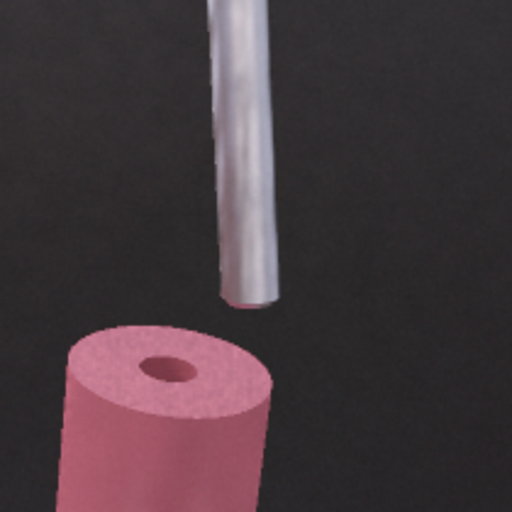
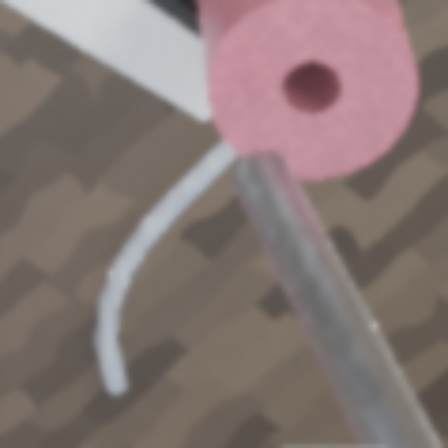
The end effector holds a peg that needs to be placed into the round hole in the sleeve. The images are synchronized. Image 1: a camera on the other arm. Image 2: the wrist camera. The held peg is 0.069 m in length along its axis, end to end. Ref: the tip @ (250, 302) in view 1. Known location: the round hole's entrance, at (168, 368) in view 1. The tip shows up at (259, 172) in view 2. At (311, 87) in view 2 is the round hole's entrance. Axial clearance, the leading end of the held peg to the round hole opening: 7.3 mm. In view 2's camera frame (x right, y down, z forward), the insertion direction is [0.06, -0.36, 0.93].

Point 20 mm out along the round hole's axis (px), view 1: (190, 156)
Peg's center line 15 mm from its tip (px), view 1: (243, 131)
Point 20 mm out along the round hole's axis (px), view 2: (335, 211)
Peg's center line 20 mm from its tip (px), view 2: (330, 310)
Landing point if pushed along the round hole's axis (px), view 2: (253, 129)
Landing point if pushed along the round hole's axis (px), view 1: (241, 378)
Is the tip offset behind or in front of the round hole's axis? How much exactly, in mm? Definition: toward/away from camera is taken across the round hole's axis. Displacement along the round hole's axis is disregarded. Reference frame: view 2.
3.2 mm behind
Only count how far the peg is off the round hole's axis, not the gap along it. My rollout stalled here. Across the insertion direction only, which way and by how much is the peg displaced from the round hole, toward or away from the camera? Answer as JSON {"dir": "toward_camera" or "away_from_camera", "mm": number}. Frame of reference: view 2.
{"dir": "away_from_camera", "mm": 3.2}
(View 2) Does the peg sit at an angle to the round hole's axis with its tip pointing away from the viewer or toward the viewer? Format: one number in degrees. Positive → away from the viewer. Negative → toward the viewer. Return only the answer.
-3
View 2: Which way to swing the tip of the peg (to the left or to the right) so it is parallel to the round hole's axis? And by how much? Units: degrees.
11° right
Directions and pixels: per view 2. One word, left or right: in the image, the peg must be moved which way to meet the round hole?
right
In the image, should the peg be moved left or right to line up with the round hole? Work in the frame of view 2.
Right
